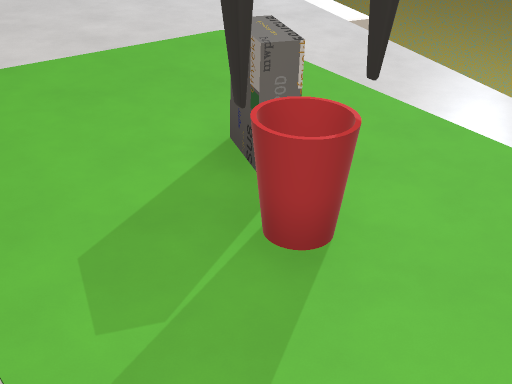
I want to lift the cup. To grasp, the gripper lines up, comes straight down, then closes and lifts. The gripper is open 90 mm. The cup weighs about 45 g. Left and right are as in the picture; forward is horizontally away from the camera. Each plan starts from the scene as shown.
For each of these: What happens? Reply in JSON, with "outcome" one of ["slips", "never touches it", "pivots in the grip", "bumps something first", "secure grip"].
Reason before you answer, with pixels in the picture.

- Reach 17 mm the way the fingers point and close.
Open fingertips: (241, 134) and (367, 105)
Their height above the table: 76 mm
Way in: clear.
The fingers overlap it by 2 mm from their tips.
Width at the pads: 63 mm
Once gripped, the pads press on it head-on.
Weight: about 45 g
Center of mass: (301, 178), 7 mm horizontally from the middle of where it's gripped
The pads can hold that.
Answer: {"outcome": "secure grip"}

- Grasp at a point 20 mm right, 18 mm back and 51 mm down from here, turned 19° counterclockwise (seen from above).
Open fingertips: (294, 215) and (379, 160)
Their height above the table: 42 mm
Way in: clear.
The fingers overlap it by 36 mm from their tips.
They meet a corner or a slope.
That's too steep for friction to hold.
Answer: {"outcome": "slips"}

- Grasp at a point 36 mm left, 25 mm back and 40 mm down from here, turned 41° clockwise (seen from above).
Open fingertips: (168, 164) and (324, 179)
Their height above the table: 53 mm
Way in: a finger hits the cup at (332, 138).
Answer: {"outcome": "bumps something first"}
